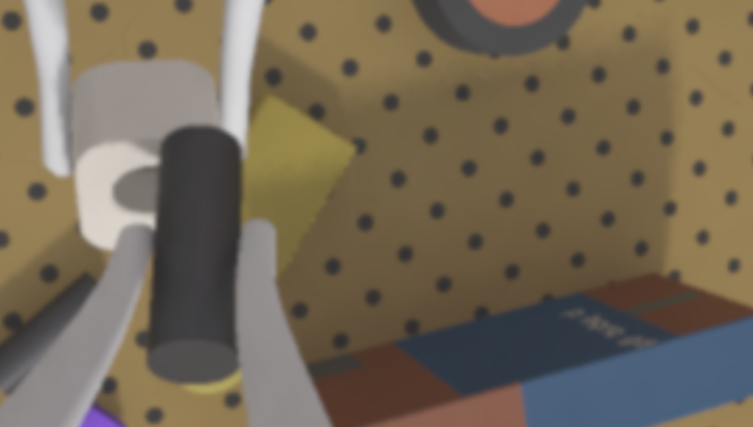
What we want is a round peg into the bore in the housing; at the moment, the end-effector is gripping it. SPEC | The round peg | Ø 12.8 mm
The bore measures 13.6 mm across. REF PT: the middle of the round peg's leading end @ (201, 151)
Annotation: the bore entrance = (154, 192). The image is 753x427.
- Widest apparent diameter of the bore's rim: 85 px
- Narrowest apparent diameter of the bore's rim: 49 px
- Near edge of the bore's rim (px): (151, 167)
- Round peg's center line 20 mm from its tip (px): (197, 259)
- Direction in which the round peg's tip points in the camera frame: [-0.04, -0.80, 0.60]
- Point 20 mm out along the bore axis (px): (165, 299)
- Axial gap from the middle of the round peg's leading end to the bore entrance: 1 mm
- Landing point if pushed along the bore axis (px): (200, 146)
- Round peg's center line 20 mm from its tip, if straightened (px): (215, 260)
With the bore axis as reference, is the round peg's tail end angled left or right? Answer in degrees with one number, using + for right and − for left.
-7
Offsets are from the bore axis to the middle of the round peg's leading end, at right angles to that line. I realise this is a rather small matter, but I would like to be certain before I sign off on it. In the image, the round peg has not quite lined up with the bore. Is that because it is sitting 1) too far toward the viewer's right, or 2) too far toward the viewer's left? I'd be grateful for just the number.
1
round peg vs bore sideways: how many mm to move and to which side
8 mm, left
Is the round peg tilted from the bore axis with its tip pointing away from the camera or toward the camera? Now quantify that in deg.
2° away
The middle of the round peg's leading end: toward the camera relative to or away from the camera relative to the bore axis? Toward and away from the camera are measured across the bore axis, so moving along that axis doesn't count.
Toward
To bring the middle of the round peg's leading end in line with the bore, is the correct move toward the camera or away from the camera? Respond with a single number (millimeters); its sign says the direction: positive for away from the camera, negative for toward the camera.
11
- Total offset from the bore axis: 13 mm
